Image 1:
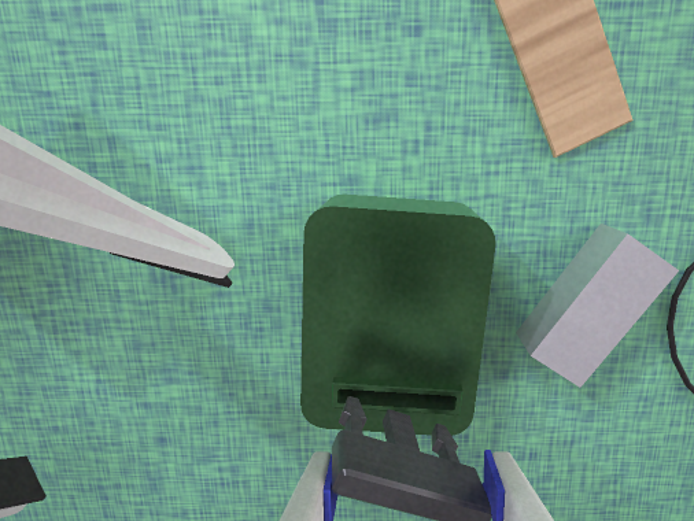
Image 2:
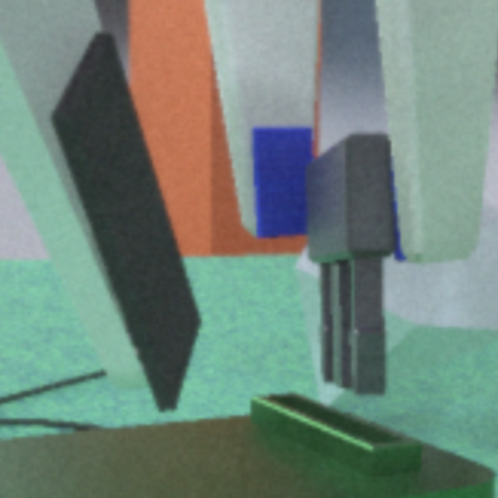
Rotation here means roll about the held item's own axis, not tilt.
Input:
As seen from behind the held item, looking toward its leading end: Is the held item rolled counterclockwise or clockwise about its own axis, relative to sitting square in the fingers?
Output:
clockwise
